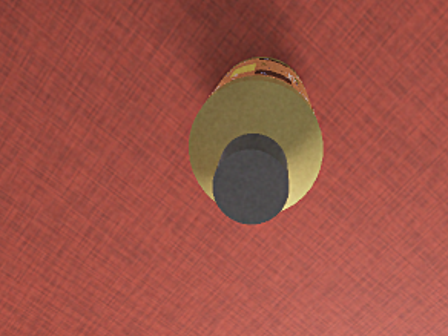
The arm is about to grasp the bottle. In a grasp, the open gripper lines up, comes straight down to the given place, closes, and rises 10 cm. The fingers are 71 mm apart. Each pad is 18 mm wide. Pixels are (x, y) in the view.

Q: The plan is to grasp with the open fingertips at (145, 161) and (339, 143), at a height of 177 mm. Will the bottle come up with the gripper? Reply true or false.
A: true
